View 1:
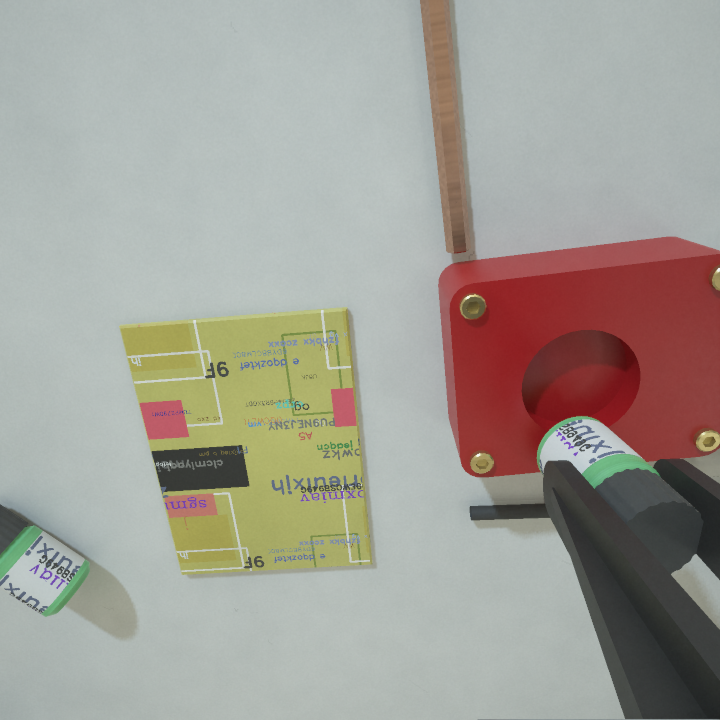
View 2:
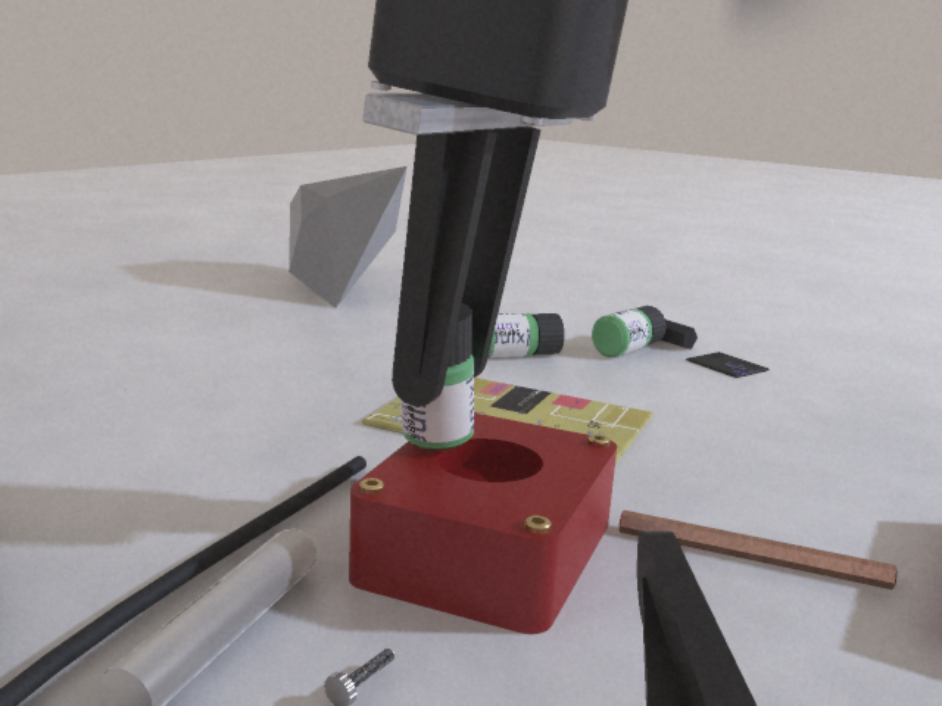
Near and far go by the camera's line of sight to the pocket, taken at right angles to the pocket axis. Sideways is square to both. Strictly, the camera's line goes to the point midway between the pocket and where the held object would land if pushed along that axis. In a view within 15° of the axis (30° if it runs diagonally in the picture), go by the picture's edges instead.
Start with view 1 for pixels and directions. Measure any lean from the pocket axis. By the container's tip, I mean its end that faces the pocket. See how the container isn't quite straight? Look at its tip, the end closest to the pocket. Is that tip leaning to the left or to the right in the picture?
Left
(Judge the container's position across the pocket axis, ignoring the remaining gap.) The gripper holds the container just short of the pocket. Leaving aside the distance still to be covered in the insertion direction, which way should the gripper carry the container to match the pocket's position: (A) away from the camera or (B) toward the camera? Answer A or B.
B
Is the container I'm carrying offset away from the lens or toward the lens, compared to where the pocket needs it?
It's offset away from the lens.
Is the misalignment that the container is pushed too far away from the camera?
Yes
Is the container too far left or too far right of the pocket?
left
